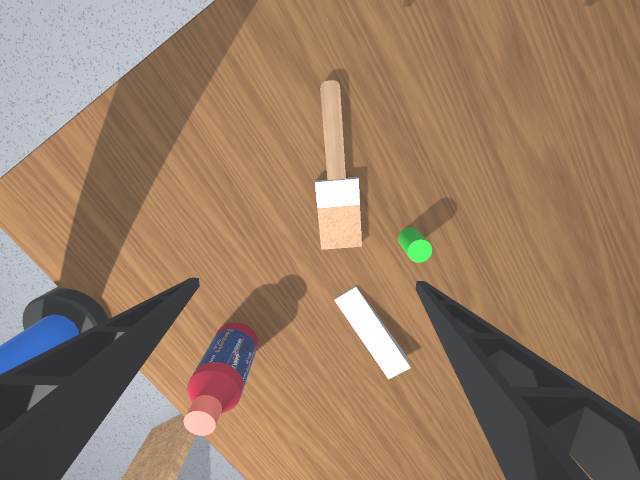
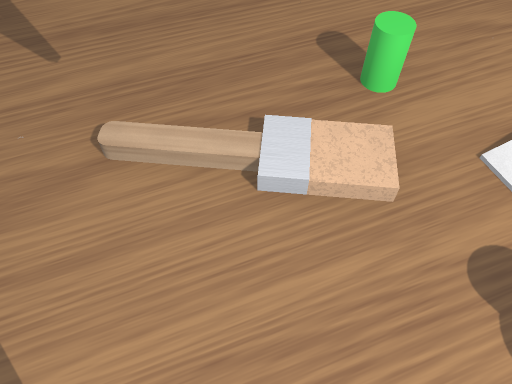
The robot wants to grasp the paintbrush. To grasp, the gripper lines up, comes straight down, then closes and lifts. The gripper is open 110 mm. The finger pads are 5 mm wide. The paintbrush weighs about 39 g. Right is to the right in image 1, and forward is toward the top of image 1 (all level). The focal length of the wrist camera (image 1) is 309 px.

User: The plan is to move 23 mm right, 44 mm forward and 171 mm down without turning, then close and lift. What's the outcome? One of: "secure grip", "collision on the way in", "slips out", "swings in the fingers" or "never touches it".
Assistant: secure grip

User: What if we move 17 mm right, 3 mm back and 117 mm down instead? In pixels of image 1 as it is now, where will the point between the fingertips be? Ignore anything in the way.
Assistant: (335, 226)

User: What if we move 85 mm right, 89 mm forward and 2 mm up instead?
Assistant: (512, 88)
